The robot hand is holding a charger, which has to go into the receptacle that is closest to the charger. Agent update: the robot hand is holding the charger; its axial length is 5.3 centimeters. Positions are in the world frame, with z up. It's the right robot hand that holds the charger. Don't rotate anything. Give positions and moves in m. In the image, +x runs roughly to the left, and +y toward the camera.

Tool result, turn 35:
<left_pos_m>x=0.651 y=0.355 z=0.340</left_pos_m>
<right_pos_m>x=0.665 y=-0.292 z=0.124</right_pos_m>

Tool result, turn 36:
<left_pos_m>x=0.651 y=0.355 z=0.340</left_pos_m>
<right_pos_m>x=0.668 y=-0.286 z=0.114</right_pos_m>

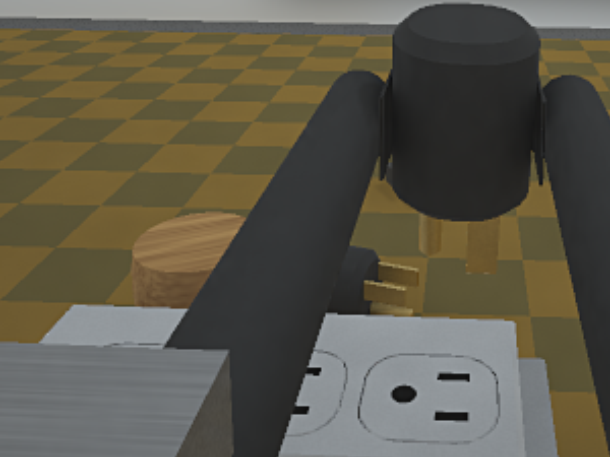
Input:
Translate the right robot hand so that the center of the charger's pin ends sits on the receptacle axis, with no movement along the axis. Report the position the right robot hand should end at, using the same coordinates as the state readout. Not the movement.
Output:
x=0.674 y=-0.286 z=0.114

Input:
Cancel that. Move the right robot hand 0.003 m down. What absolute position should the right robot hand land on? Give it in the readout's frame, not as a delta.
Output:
x=0.668 y=-0.286 z=0.111
